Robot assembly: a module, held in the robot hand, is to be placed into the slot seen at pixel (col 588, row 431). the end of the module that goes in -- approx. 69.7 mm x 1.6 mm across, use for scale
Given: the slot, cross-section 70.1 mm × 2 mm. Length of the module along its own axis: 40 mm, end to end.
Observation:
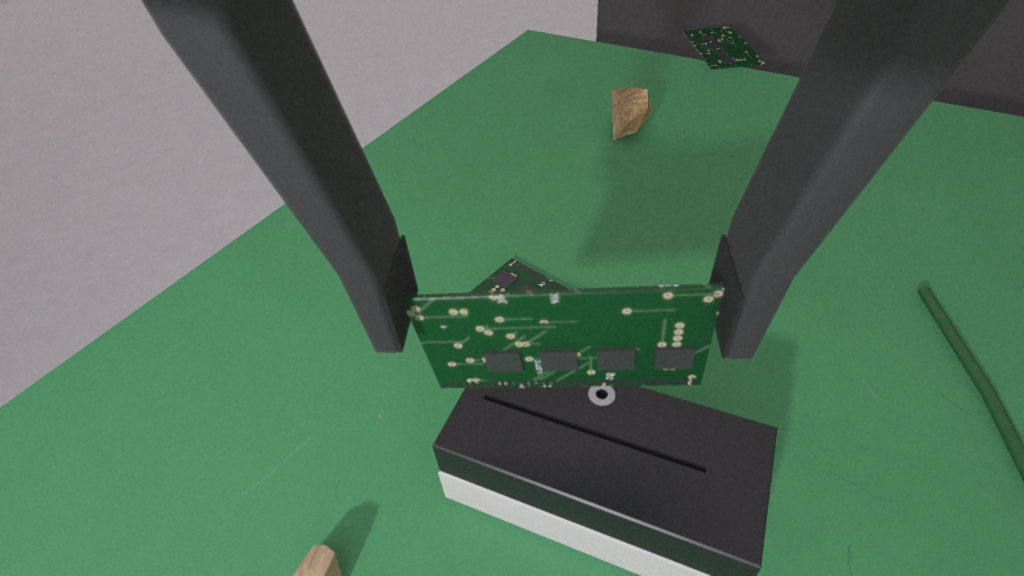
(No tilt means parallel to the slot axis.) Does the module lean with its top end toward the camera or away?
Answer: toward
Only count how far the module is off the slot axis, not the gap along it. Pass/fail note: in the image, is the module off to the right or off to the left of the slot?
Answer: Off to the left
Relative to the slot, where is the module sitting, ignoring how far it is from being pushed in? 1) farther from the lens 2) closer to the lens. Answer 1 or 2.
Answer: 2
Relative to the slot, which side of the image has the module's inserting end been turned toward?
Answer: Right
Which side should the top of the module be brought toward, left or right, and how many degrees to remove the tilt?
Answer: Right, 4°
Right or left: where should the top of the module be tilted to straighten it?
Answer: right
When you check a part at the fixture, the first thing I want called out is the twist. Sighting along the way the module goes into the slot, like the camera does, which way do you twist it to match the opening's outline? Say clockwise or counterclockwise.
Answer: clockwise
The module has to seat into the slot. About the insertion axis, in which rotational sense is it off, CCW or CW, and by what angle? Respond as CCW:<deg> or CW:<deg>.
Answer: CCW:19
